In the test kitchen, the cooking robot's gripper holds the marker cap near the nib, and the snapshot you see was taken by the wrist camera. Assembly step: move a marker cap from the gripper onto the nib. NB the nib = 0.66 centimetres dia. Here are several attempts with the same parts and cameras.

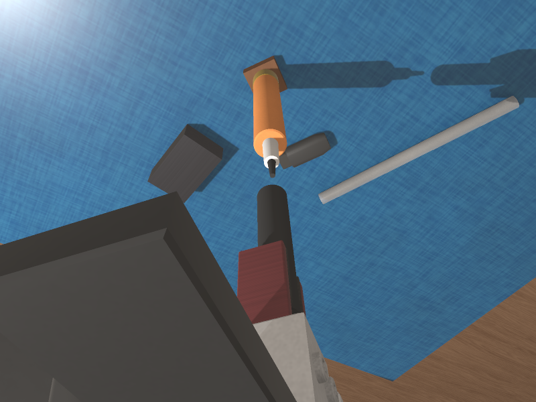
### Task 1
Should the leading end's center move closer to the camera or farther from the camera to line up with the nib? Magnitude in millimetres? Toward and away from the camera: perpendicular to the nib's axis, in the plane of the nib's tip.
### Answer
1.2 mm closer
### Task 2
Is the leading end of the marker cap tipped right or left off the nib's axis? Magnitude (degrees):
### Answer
0 deg
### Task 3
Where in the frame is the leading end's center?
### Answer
(271, 196)
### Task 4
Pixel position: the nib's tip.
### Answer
(272, 175)
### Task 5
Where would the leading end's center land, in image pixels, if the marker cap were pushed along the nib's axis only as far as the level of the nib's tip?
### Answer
(270, 178)
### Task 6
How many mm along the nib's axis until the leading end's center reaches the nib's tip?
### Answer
11.6 mm

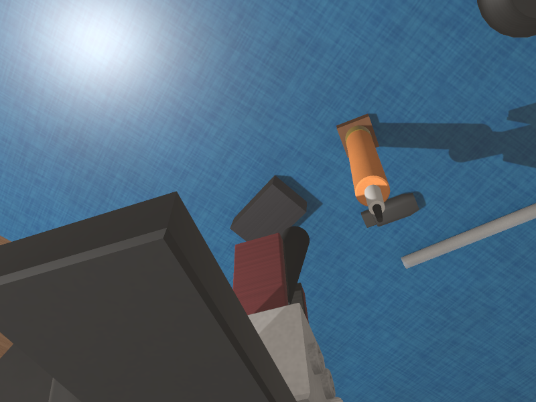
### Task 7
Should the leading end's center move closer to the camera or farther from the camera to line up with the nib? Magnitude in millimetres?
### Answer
4.5 mm closer
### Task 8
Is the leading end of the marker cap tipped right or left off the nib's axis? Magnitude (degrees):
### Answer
3 deg right
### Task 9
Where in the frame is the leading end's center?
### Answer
(295, 239)
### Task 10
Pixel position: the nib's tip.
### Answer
(380, 219)
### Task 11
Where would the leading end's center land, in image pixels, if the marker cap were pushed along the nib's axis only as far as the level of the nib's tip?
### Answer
(295, 235)
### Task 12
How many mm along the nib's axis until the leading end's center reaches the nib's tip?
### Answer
3.2 mm

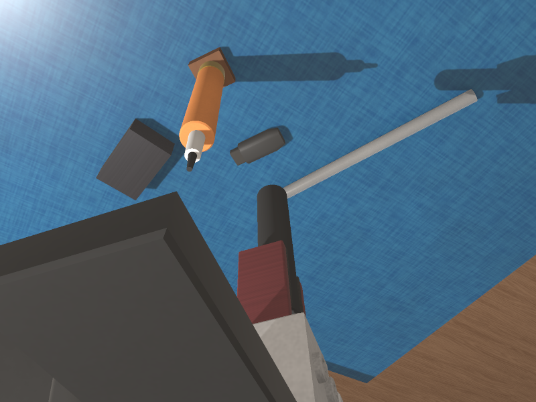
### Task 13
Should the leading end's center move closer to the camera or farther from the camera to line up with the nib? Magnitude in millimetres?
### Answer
4.0 mm closer
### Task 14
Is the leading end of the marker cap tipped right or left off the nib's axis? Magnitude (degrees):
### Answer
0 deg
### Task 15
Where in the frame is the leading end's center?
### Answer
(271, 196)
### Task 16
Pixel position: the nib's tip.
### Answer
(189, 169)
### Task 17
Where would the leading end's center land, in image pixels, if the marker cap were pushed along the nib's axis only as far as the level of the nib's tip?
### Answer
(271, 185)
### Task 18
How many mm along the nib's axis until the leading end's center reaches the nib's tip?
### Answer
6.8 mm

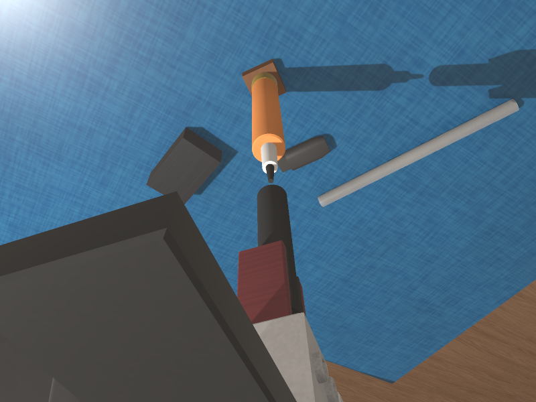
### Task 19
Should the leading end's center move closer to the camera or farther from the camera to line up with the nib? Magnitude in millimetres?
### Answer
0.0 mm
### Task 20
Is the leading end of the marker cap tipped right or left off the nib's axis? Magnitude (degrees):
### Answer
0 deg
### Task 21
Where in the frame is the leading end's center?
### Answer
(271, 196)
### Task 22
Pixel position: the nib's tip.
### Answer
(270, 181)
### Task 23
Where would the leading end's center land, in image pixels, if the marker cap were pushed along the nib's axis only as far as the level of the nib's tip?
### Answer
(270, 181)
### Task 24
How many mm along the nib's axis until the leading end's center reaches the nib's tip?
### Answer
9.8 mm

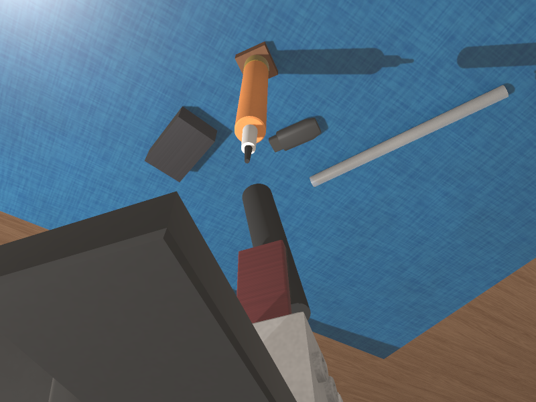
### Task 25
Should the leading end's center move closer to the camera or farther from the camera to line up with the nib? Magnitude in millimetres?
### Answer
1.8 mm farther
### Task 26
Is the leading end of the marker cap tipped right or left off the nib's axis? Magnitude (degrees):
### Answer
11 deg left
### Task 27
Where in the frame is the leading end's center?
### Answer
(256, 195)
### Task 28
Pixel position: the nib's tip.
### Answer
(247, 161)
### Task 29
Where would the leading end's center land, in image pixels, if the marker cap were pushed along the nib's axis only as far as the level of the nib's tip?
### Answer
(259, 158)
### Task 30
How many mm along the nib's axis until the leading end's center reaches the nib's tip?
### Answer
23.6 mm

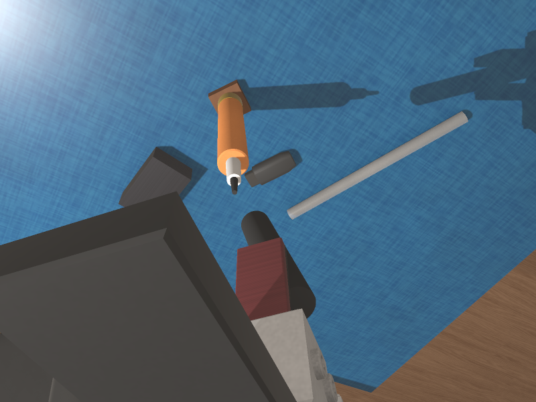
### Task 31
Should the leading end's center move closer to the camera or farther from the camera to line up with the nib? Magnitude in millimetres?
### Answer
3.1 mm closer
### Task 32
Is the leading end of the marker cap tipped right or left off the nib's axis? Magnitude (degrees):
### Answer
8 deg left
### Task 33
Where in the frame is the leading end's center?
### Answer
(255, 223)
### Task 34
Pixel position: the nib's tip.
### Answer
(234, 192)
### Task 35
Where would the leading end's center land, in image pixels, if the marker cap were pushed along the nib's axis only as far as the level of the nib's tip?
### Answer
(252, 197)
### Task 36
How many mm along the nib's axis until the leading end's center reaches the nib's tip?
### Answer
17.5 mm

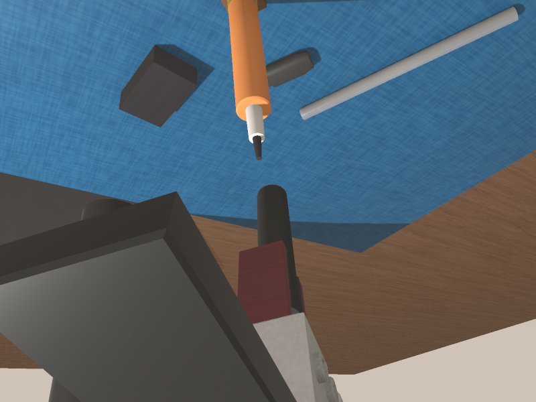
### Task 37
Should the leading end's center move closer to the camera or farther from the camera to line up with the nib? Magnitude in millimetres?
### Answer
3.3 mm closer
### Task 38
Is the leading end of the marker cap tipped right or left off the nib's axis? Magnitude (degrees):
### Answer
2 deg right
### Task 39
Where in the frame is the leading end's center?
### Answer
(271, 196)
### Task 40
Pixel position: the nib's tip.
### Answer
(259, 158)
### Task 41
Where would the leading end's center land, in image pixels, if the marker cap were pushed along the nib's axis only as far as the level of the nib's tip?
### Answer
(267, 163)
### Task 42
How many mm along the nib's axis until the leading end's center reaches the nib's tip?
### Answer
14.7 mm

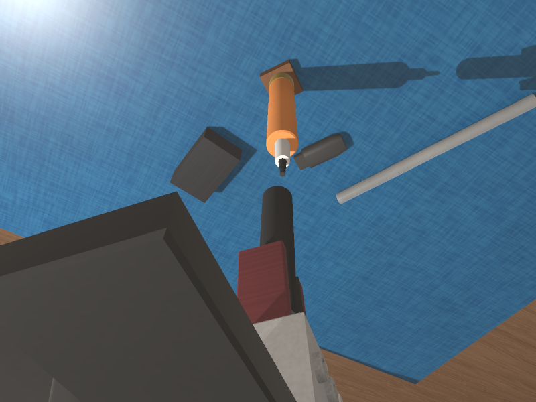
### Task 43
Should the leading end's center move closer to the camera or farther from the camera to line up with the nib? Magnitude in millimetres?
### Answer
1.3 mm farther
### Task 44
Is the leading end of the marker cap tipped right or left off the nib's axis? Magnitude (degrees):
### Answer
0 deg
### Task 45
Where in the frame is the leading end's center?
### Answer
(277, 197)
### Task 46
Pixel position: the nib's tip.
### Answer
(282, 174)
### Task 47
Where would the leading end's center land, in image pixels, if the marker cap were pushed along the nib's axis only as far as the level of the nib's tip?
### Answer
(277, 171)
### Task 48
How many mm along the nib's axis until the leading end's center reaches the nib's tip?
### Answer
17.7 mm
